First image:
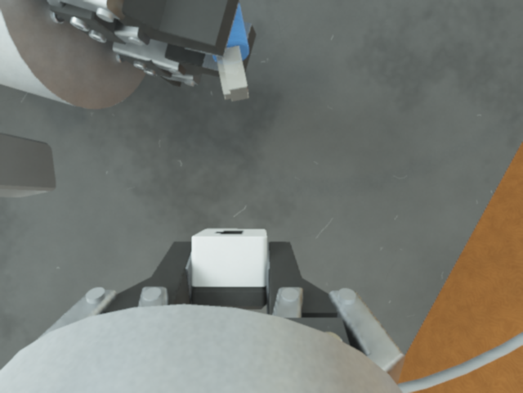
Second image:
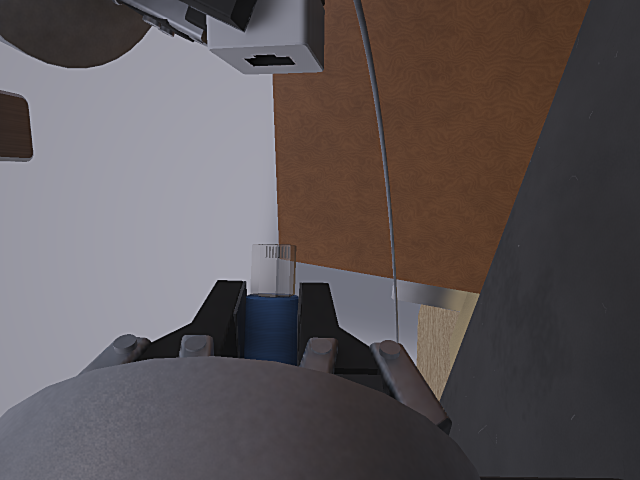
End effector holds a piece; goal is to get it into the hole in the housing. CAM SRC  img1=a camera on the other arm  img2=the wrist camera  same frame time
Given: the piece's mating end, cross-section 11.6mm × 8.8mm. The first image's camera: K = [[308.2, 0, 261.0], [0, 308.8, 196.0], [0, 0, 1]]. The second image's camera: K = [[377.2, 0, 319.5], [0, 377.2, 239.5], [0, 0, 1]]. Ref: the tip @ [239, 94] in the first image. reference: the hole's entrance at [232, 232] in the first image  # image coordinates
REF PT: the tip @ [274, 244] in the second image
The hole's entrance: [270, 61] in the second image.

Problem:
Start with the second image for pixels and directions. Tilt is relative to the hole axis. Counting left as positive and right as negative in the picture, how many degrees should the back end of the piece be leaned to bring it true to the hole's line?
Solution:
-2.1°
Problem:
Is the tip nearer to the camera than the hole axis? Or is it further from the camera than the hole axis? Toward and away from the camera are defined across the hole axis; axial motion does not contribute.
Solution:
Further
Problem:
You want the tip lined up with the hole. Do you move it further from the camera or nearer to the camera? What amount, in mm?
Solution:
Nearer, 2 mm
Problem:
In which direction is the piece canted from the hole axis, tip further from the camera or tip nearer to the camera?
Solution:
Further
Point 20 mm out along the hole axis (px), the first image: [232, 177]
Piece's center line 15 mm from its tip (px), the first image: [231, 54]
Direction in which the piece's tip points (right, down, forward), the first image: [0.20, 0.98, -0.03]
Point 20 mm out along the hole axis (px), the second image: [270, 138]
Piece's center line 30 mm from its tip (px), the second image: [271, 346]
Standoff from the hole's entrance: 50 mm
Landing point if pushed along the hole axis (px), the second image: [273, 64]
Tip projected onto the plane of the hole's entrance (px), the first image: [238, 232]
